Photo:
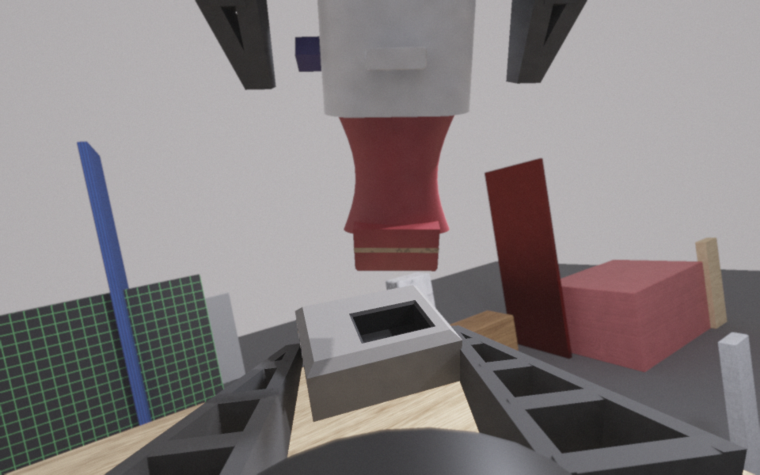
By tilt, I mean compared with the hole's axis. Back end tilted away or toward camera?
toward
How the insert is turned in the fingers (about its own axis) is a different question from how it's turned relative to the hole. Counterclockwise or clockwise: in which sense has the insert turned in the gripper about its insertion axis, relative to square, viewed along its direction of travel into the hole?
Clockwise
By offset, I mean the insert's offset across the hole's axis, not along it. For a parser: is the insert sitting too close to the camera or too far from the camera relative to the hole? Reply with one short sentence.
It is too close to the camera.
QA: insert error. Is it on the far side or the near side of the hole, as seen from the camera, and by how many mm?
Near side, 6.1 mm
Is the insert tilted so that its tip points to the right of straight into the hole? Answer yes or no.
no
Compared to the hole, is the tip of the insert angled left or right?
Left.
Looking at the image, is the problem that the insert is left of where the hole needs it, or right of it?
It's right of it.
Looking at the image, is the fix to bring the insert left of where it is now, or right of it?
The fix is to bring it left.
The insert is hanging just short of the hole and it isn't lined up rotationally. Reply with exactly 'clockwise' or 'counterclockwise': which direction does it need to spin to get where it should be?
counterclockwise
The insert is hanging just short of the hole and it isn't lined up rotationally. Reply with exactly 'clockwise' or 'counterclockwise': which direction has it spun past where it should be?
clockwise
